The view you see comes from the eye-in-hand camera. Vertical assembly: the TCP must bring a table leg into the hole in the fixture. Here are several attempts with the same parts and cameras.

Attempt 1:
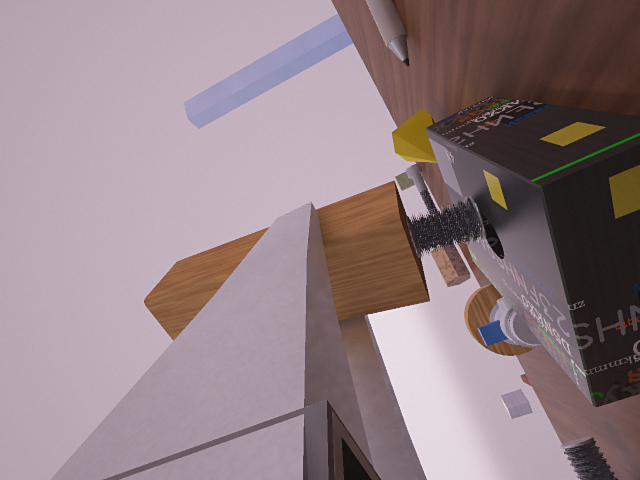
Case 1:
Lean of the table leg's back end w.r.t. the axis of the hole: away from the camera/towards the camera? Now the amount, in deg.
away, 6°

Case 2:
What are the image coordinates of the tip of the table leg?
(479, 217)

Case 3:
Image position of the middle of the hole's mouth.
(491, 236)

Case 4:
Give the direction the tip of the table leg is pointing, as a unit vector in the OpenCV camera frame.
[0.91, -0.29, -0.30]

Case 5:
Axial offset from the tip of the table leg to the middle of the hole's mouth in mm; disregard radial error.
1.3 mm

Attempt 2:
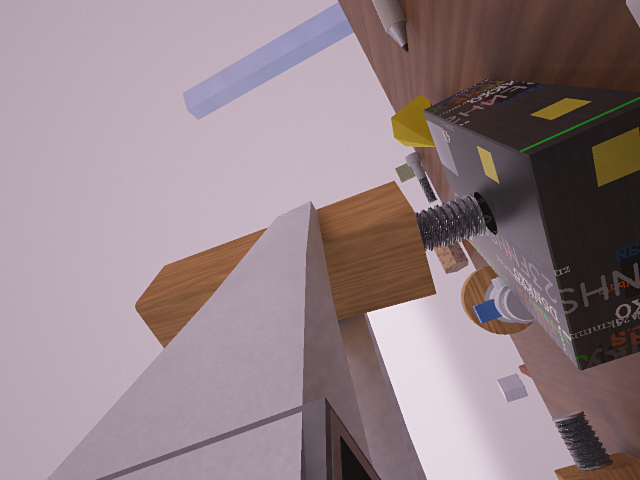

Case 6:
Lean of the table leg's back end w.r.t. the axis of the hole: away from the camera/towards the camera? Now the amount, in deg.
towards, 3°

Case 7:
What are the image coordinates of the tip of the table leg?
(477, 214)

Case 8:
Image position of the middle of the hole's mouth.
(485, 213)

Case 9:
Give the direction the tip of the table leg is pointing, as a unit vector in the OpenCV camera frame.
[0.94, -0.31, -0.15]

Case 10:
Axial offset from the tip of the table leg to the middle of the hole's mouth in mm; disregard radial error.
2.2 mm

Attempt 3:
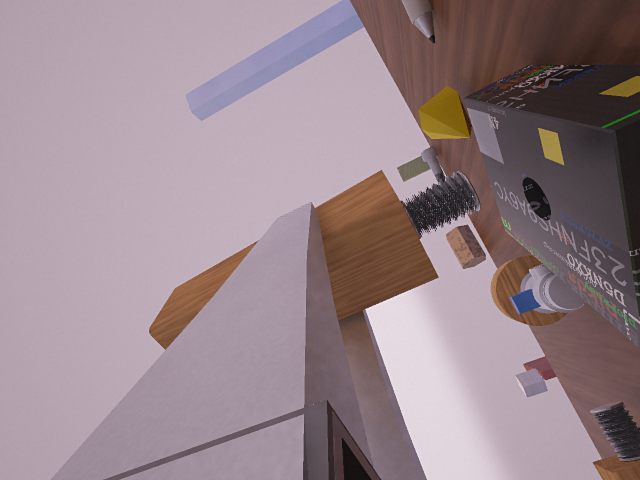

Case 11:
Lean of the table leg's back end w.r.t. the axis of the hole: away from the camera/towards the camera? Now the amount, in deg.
away, 2°

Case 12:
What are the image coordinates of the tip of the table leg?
(469, 189)

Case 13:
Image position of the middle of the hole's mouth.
(536, 198)

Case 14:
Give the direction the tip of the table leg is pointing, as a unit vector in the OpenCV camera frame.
[0.87, -0.45, -0.22]

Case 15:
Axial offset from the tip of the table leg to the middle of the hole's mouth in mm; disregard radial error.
19.2 mm

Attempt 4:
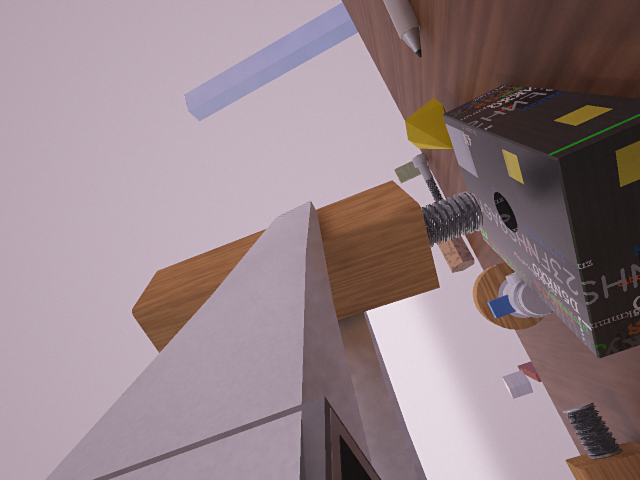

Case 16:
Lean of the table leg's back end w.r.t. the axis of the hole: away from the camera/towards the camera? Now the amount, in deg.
towards, 9°

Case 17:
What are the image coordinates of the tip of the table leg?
(472, 210)

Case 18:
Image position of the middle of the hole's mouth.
(505, 212)

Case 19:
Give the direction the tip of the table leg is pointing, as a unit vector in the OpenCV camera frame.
[0.94, -0.34, -0.05]

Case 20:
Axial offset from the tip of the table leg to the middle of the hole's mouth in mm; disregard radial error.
10.4 mm

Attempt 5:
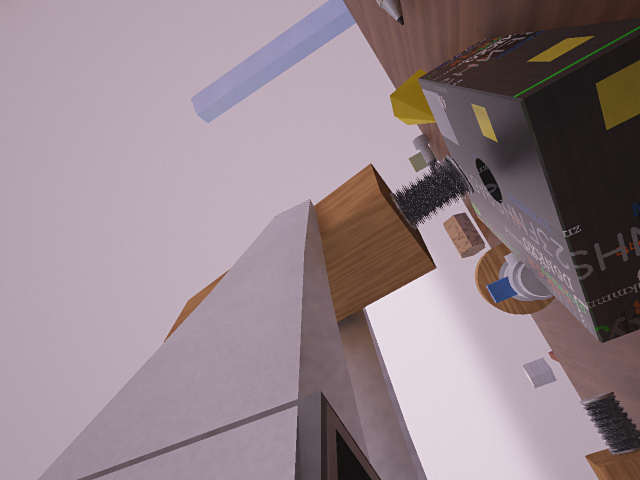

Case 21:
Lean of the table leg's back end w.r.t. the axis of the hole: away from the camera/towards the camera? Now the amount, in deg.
away, 4°

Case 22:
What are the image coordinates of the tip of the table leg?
(461, 173)

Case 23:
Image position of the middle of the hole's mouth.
(488, 180)

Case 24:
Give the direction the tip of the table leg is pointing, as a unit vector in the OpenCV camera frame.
[0.79, -0.53, -0.31]

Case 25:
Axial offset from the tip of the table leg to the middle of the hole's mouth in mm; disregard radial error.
6.1 mm

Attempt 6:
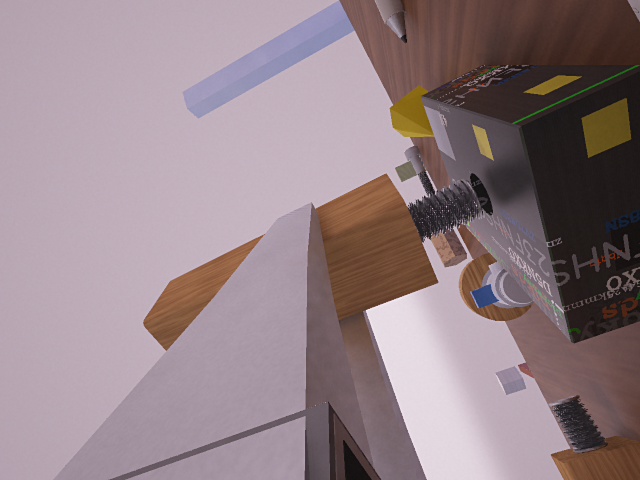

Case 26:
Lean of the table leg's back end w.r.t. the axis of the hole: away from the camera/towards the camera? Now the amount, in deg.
0°

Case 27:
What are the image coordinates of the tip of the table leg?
(472, 197)

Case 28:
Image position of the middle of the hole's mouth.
(481, 194)

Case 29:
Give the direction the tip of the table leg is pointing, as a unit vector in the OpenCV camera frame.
[0.89, -0.41, -0.19]

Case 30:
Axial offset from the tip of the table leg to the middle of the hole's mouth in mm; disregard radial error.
3.9 mm

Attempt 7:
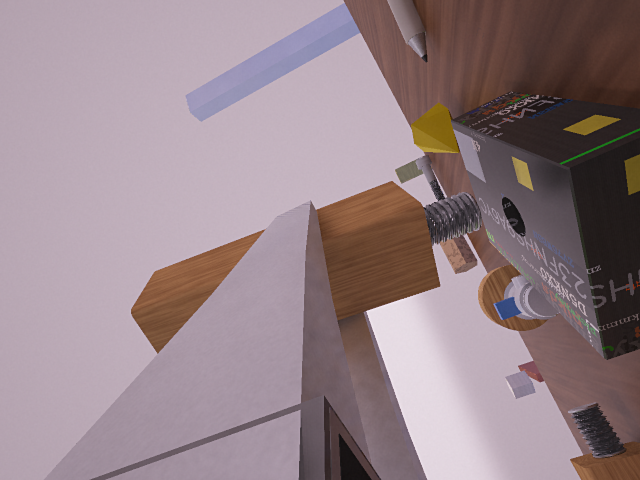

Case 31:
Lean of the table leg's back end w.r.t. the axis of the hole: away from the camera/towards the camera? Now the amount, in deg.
towards, 11°

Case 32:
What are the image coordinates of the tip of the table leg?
(471, 210)

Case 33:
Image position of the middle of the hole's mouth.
(513, 216)

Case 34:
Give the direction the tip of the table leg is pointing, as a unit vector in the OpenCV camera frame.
[0.94, -0.34, -0.01]

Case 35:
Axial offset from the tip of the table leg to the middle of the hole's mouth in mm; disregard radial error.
13.4 mm
